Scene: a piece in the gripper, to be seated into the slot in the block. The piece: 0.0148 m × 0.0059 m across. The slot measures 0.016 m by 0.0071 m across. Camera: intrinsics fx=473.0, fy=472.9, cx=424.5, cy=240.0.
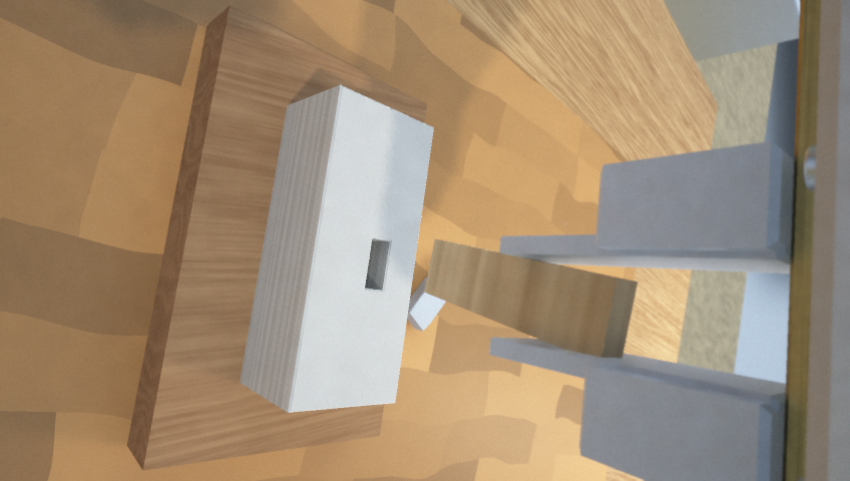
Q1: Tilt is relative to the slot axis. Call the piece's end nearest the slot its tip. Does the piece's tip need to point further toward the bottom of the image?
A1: Yes
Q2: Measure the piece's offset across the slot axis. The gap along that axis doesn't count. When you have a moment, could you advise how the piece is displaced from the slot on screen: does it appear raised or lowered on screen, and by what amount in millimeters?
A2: Raised, 1 mm
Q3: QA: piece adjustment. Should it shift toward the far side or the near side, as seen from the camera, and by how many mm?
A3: Far side, 1 mm
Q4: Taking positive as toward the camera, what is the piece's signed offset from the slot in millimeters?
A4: +1 mm
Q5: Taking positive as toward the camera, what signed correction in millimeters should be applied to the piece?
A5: -1 mm
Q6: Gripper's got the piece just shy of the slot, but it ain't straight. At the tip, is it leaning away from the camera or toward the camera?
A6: Away
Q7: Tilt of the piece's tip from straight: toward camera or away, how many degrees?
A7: Away, 11°
